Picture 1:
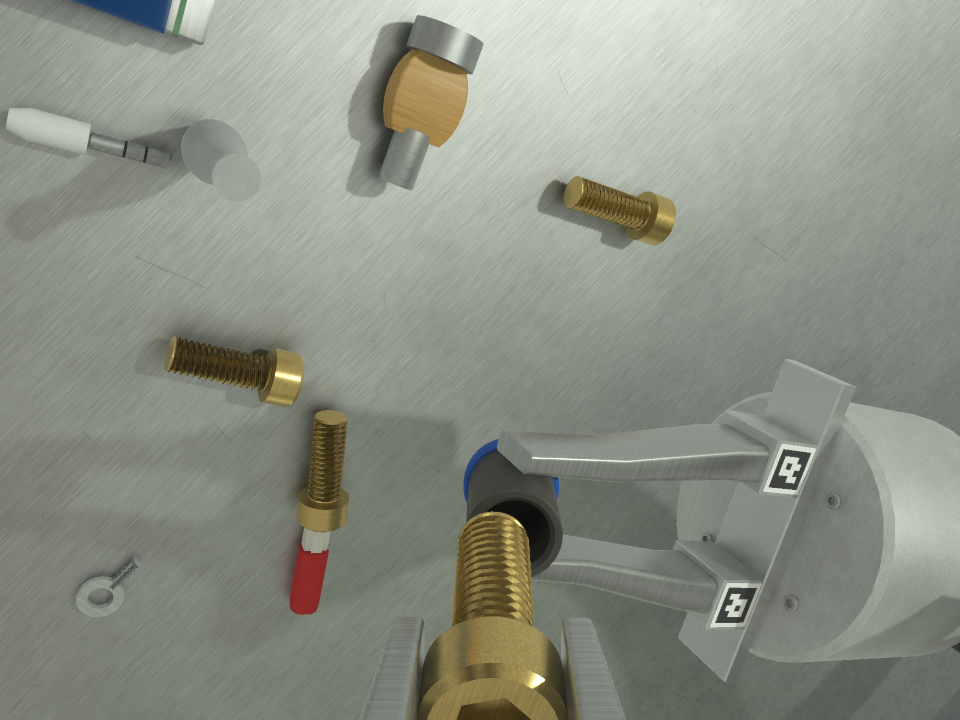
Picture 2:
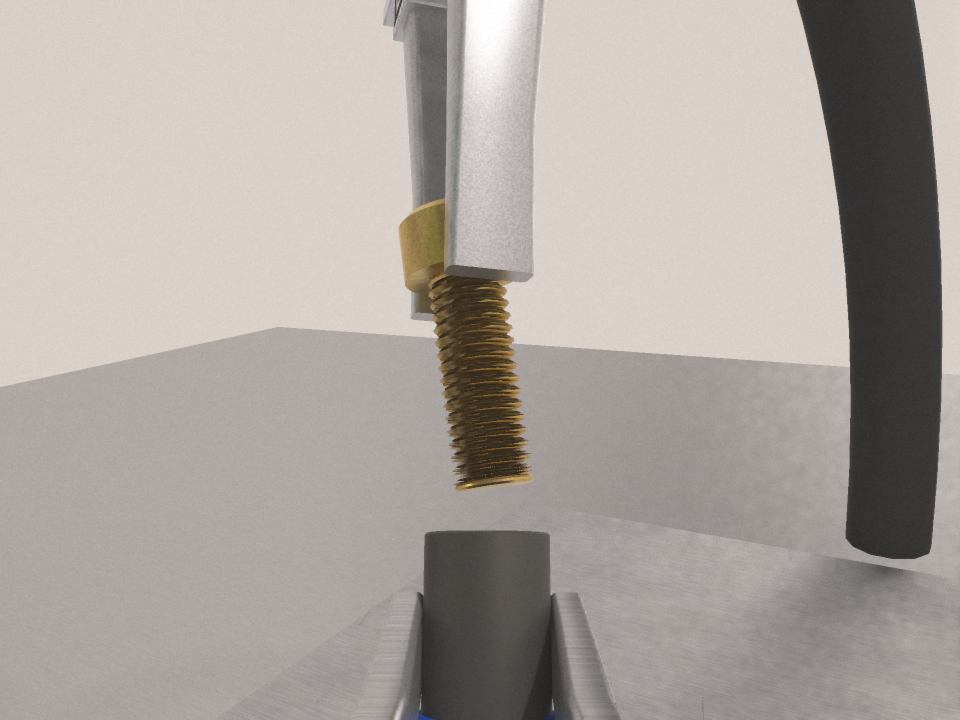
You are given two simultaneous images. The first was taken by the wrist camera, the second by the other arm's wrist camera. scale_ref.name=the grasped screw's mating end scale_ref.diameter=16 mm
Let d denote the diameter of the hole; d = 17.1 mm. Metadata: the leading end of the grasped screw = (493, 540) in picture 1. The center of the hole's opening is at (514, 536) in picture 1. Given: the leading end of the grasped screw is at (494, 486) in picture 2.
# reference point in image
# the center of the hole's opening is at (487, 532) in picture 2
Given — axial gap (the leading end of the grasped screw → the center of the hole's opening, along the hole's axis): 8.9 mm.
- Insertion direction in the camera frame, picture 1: [0.01, -0.22, 0.98]
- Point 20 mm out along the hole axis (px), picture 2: (487, 425)

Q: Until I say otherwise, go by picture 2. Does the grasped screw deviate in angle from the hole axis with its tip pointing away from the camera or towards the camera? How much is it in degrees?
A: 2° away

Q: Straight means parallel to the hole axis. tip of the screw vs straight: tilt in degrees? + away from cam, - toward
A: +2°
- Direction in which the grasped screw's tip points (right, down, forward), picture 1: [0.02, -0.35, 0.93]

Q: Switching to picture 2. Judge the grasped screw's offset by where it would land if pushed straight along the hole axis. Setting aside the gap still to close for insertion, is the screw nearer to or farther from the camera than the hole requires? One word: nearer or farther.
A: farther

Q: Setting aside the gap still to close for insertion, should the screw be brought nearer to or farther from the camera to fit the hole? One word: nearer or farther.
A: nearer
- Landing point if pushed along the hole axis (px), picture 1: (493, 524)
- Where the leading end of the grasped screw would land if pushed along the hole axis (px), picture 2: (494, 534)

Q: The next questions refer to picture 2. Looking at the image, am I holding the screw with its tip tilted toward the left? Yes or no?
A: No

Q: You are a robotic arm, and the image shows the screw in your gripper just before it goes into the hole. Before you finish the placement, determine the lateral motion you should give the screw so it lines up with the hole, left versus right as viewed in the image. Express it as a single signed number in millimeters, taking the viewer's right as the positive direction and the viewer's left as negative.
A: -1 mm

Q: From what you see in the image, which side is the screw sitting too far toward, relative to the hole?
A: The right
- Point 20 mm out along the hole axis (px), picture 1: (516, 576)
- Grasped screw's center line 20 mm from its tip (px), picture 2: (480, 385)
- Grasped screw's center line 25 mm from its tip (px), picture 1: (493, 611)

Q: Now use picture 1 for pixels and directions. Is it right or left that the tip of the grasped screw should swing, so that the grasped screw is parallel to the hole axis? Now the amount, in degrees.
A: 0°
